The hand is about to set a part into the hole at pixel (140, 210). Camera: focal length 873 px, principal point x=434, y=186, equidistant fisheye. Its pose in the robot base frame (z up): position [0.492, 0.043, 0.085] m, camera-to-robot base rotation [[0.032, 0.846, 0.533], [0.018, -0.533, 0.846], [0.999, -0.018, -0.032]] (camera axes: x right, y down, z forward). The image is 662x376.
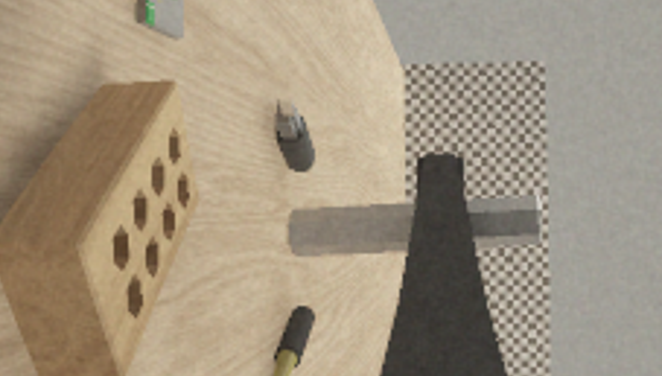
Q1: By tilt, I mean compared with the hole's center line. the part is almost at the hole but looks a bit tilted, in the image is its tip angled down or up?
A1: its tip is angled down.

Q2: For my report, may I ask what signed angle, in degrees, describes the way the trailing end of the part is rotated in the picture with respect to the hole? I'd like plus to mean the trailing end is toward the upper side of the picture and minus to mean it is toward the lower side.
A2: +2°

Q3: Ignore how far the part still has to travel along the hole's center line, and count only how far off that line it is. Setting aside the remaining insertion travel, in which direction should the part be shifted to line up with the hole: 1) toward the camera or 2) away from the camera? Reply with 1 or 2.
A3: 2

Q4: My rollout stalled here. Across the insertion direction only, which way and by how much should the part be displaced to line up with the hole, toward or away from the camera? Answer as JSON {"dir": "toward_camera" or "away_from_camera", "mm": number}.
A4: {"dir": "away_from_camera", "mm": 11.1}

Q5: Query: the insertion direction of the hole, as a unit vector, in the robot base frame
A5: [0.00, 0.00, -1.00]

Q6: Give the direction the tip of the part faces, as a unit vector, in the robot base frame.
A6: [0.08, 0.04, -1.00]

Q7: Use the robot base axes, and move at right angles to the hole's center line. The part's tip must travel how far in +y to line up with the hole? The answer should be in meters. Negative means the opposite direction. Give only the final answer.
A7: +0.0118

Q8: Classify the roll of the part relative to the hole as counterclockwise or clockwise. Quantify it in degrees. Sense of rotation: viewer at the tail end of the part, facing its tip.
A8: Hard to tell from this view: probably between 14° clockwise and 15° counterclockwise. A closer look or another angle would help.

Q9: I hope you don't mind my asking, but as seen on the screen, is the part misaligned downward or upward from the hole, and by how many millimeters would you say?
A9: Downward, 4.8 mm

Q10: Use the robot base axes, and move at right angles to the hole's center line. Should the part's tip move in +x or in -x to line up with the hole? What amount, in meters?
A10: +x, 0.0023 m
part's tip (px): x=292, y=233
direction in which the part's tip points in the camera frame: [-0.99, 0.06, 0.11]

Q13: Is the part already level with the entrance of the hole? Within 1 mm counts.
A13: no
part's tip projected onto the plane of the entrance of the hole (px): x=120, y=234
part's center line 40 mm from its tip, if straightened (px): x=509, y=230
